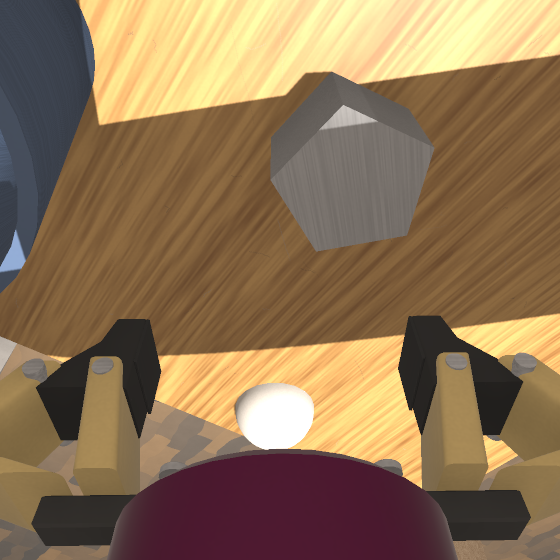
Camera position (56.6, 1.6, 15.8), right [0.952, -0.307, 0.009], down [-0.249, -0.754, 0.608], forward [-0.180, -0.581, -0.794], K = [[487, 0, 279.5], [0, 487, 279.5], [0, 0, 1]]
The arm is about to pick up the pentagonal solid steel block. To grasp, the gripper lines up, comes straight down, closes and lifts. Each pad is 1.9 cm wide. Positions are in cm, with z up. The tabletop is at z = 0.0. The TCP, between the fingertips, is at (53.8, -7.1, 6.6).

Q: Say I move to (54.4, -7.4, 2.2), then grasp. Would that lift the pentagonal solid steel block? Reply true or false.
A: false
